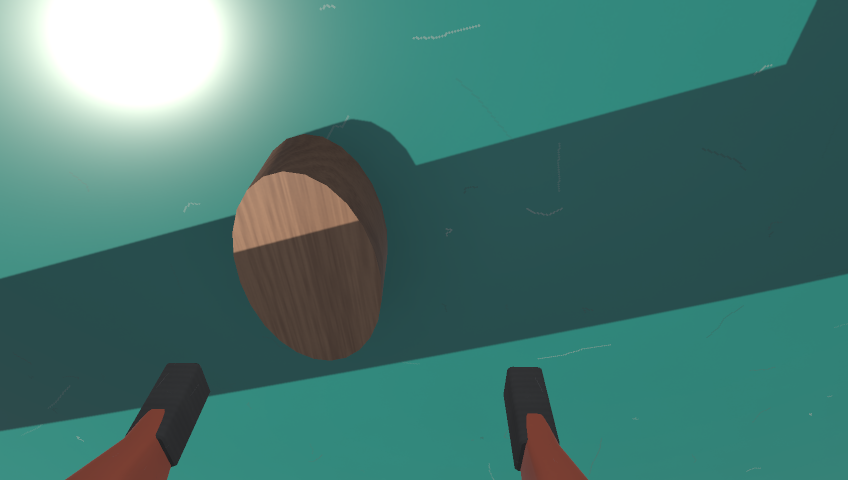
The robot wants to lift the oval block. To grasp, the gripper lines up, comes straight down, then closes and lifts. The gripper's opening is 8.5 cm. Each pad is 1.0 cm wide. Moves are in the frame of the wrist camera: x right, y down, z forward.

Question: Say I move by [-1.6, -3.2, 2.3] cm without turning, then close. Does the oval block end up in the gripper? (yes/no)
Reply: yes

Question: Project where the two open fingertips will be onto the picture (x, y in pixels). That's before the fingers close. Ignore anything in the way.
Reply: [189, 261] and [444, 264]

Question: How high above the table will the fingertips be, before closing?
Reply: 1.7 cm
